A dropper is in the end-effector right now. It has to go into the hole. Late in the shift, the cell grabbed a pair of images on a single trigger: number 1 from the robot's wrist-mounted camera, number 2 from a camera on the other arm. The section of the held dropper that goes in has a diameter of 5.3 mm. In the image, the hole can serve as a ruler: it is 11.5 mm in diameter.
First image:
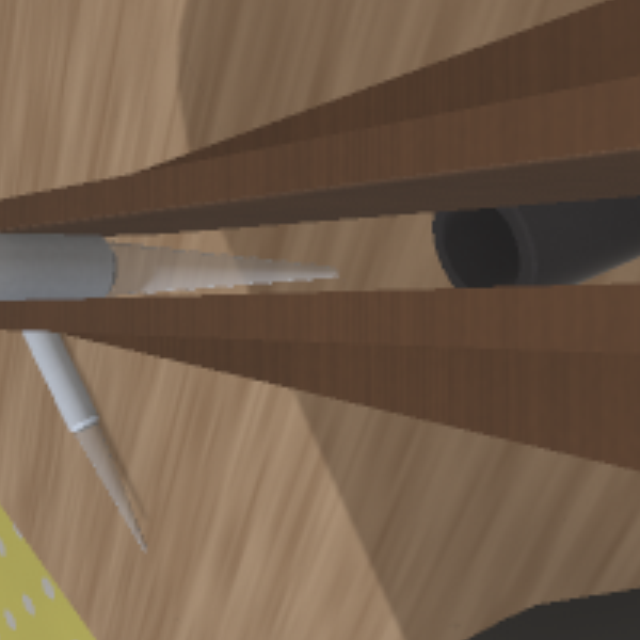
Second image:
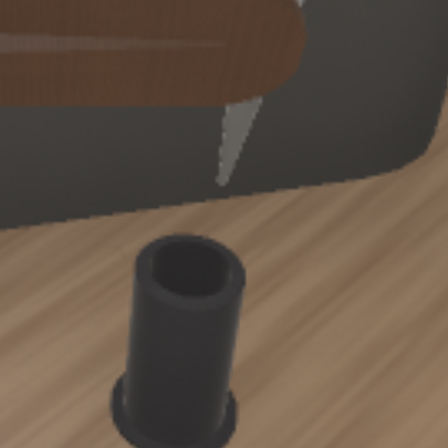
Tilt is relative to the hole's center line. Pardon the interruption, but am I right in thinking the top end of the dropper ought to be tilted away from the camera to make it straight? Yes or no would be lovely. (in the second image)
Yes

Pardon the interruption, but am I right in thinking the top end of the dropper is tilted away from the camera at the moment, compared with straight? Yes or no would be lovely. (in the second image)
No

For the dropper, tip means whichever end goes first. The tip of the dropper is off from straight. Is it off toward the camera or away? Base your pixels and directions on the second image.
away

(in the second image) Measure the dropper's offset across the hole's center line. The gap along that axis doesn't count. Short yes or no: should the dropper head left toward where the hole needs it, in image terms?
Yes

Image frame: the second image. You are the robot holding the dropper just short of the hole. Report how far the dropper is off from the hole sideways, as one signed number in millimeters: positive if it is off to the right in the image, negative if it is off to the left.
+2.7 mm

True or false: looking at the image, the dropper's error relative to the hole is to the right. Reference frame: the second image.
True

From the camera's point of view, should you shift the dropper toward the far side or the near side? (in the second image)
The far side

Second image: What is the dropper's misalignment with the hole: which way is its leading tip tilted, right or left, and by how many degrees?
Left, 4 degrees
